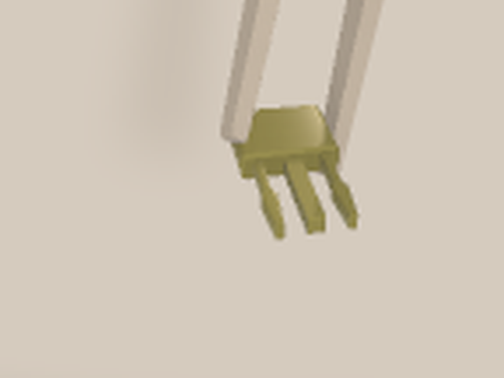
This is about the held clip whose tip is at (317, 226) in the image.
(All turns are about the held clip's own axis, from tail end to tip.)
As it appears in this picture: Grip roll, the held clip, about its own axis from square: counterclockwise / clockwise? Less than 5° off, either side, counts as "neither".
Counterclockwise
